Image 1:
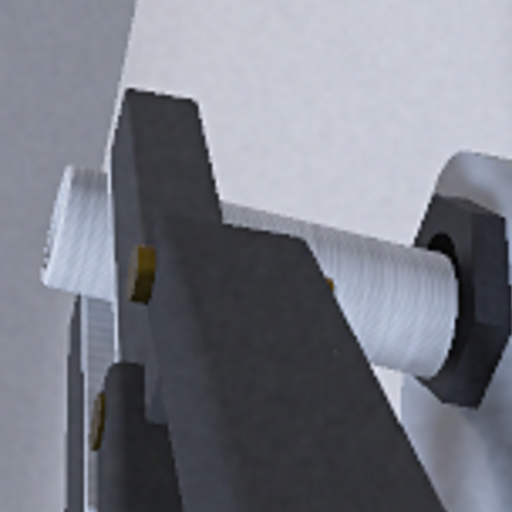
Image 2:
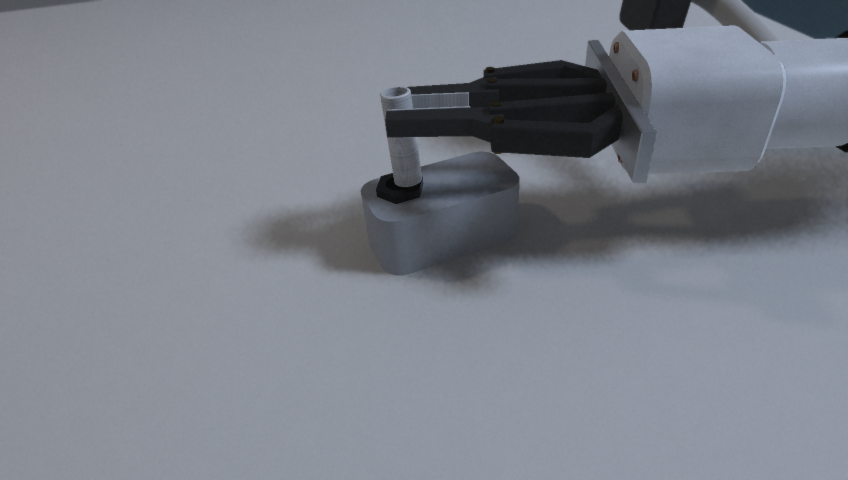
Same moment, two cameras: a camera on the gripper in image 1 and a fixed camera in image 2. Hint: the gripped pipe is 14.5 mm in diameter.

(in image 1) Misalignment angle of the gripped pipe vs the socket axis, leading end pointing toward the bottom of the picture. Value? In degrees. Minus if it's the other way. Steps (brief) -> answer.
Leading end at (433,315)
30 mm back along its center line: (195,257)
If it were straight, that would be at (193,270)
The difference has a component of 13.6 px toward the top of the picture
At about 8.63 px/mm, that's 13.6 / 8.63 = 1.6 mm
Its tail end leans asin(1.6 / 30) = 3° that way, so its leading end points toward the bottom of the picture
So: +3
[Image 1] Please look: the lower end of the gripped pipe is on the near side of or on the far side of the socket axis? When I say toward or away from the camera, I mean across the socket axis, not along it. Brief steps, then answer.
Image 1: leading end at (433,315), socket at (436,292)
Image 2: leading end at (408,179), socket at (399,182)
Let g be the gap along the axis, d the offset away from image 1's camera, and s the offset downward in image 1
s ≈ 2.7 mm
In image 1 it looks 0.2 mm out along the axis: 0.93 g + 0.36 d = 0.2
In image 2 it looks 4.6 mm across the axis (right is positive): -0.89 d + 0.46 s = 4.6
Solving: g = 1.7 mm, d = -3.8 mm
So: near side
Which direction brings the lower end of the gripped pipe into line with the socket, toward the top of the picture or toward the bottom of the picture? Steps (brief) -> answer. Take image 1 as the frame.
Leading end at (433,315), socket at (436,292)
Gap along the axis ≈ 1.7 mm
Pushed straight in, it lands at (446,317)
Its miss has a component of 22.7 px toward the bottom of the picture
Scale that way ≈ 8.51 px/mm
Offset = 22.7 / 8.51 = 2.7 mm
So: up
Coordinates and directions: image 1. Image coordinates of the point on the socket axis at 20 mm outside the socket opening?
(281,263)
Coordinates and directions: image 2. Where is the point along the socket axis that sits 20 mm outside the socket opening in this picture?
(395,148)
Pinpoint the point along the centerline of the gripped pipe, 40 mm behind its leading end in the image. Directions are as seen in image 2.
(397,107)
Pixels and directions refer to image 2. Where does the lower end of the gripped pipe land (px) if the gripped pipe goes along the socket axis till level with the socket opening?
(408,182)
